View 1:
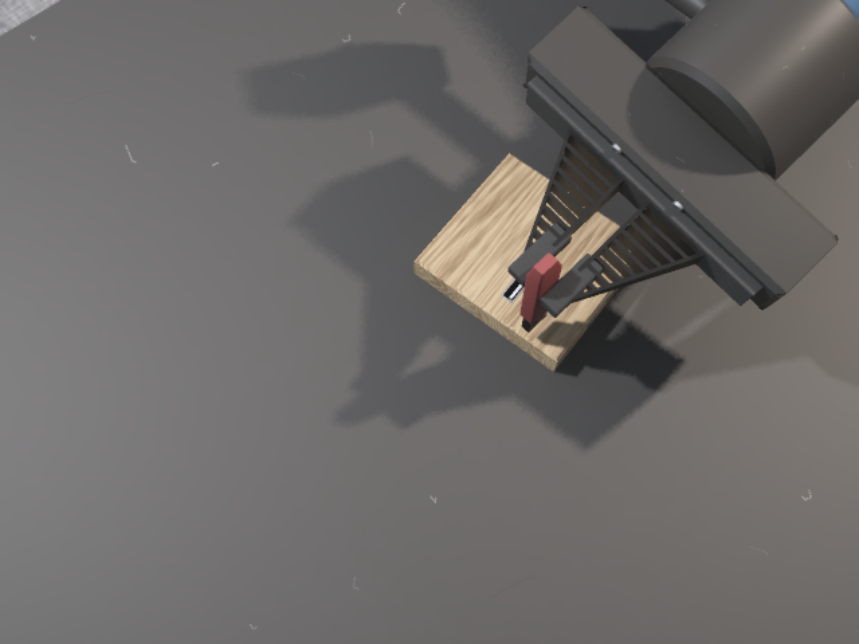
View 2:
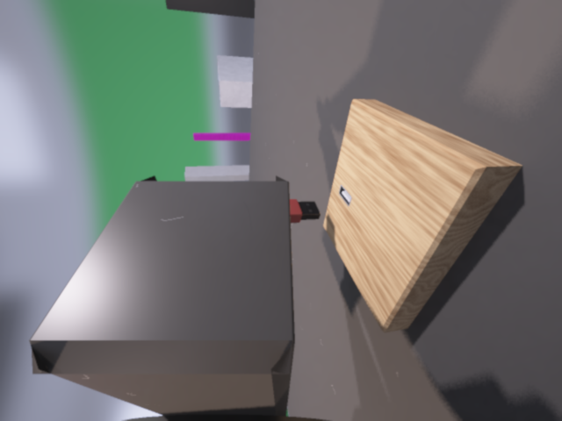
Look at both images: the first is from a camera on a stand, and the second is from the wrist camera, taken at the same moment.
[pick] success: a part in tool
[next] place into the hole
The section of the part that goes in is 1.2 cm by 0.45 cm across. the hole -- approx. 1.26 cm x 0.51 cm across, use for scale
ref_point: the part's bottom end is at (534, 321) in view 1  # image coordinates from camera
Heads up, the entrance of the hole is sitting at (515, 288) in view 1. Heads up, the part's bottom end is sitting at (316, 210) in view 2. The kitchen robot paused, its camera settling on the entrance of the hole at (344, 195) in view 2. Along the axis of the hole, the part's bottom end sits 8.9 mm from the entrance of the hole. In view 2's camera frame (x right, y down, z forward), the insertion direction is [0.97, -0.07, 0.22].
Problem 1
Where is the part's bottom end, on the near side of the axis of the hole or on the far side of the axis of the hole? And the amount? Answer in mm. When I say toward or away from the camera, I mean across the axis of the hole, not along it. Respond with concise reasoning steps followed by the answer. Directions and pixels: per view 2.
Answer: View 2: tip at (316, 210), hole at (344, 195)
View 1: tip at (534, 321), hole at (515, 288)
Let g be the gap along the axis, d the offset away from view 2's camera, and s the offset downward in view 2
s ≈ 7.4 mm
In view 2 it looks 16.9 mm out along the axis: 0.89 g + 0.46 d - 0.01 s = 16.9
In view 1 it looks -12.1 mm out along the axis: 0.44 g - 0.88 d + 0.18 s = -12.1
Solving: g = 8.9 mm, d = 19.7 mm
Answer: Far side, 19.7 mm
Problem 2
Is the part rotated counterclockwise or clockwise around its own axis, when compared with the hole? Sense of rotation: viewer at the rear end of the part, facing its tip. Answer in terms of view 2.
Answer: Clockwise
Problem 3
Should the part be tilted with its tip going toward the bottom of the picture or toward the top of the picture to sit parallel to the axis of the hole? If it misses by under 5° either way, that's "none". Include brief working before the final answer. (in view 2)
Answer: Tip at (316, 210)
10 mm back along its center line: (301, 210)
If it were straight, that would be at (301, 211)
The difference has a component of 0.5 px toward the top of the picture
At about 1.66 px/mm, that's 0.5 / 1.66 = 0.3 mm
Its rear end leans asin(0.3 / 10) = 2° that way, so its tip points toward the bottom of the picture
Answer: none
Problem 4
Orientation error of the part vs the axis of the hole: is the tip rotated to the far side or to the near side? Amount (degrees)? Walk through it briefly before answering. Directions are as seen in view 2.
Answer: If it were straight, the part would be seen about 69° from end-on
It's seen about 67° from end-on
Its rear end leans 69 - 67 = 2° to the near side, so its tip points to the far side
Answer: Far side, 2°
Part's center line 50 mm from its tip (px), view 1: (544, 268)
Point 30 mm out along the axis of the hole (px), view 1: (522, 258)
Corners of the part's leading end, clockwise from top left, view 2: (314, 200), (321, 214), (319, 219), (313, 206)
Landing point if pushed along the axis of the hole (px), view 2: (330, 209)
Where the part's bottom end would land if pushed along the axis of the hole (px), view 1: (531, 329)
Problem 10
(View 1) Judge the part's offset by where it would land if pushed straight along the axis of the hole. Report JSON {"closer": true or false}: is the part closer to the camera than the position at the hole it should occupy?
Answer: {"closer": true}
